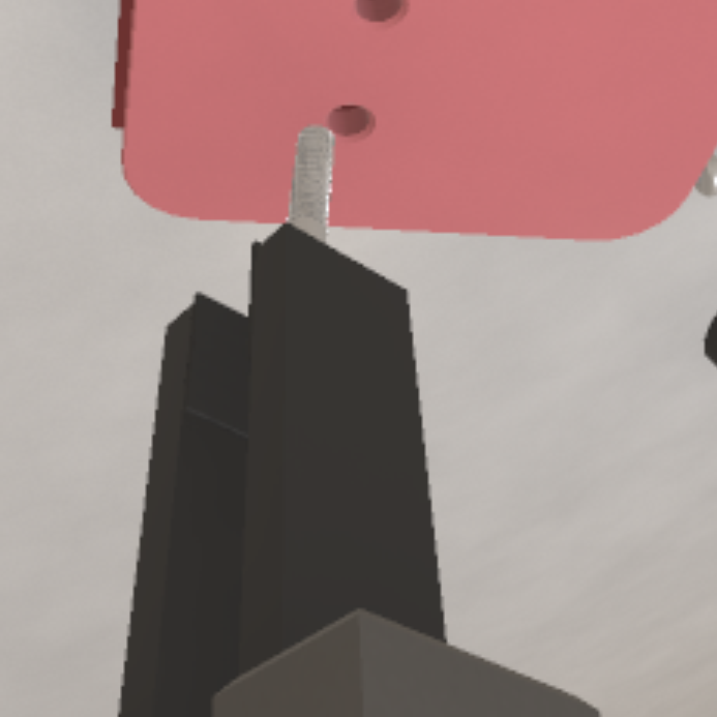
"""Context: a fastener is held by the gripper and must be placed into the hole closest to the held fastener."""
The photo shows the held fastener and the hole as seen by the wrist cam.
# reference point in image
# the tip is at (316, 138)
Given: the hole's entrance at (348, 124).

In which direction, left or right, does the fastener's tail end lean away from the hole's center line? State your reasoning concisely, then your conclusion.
Tip at (316, 138)
10 mm back along its center line: (310, 189)
If it were straight, that would be at (323, 195)
The difference has a component of 11.2 px left
At about 8.02 px/mm, that's 11.2 / 8.02 = 1.4 mm
Its tail end leans asin(1.4 / 10) = 8° that way, so its tip points right
Answer: left
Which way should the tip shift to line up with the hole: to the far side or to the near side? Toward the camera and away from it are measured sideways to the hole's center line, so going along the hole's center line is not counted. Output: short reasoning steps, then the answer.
Tip at (316, 138), hole at (348, 124)
Gap along the axis ≈ 4.4 mm
Pushed straight in, it lands at (313, 115)
Its miss has a component of 13.1 px to the near side
Scale that way ≈ 5.28 px/mm
Offset = 13.1 / 5.28 = 2.5 mm
Answer: far side
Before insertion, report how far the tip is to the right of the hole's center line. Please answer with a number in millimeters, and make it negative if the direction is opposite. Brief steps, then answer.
Tip at (316, 138), hole at (348, 124)
Gap along the axis ≈ 4.4 mm
Pushed straight in, it lands at (313, 115)
Its miss has a component of 33.5 px left
Scale that way ≈ 7.34 px/mm
Offset = 33.5 / 7.34 = 4.6 mm
Answer: -4.6
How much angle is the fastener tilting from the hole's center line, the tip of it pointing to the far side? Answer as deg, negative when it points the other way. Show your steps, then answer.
Tip at (316, 138)
10 mm back along its center line: (310, 189)
If it were straight, that would be at (323, 195)
The difference has a component of 6.0 px to the near side
At about 5.44 px/mm, that's 6.0 / 5.44 = 1.1 mm
Its tail end leans asin(1.1 / 10) = 6° that way, so its tip points to the far side
Answer: 6
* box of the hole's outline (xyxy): [327, 108, 370, 139]
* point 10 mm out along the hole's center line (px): (357, 178)
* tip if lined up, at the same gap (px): (352, 147)
